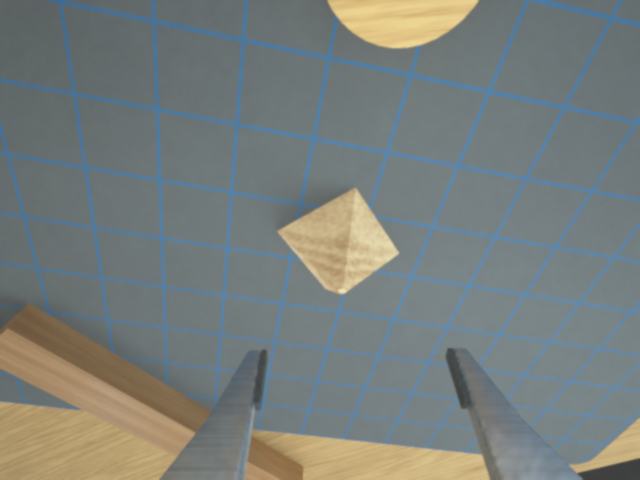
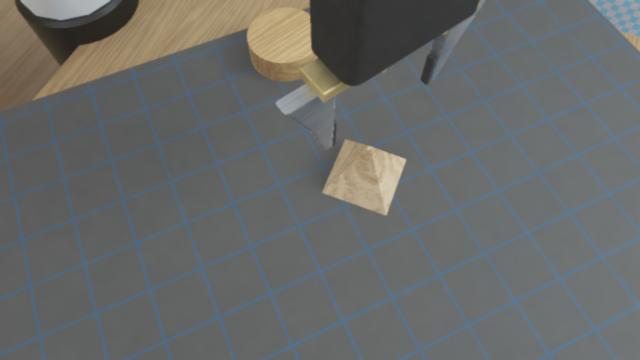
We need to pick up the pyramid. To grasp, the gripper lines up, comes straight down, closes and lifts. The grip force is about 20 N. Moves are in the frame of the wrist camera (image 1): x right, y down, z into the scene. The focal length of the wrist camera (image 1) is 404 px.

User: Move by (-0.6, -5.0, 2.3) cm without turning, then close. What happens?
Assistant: The fingers miss it, and close on air.

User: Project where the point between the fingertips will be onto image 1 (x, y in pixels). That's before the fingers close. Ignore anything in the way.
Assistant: (337, 215)
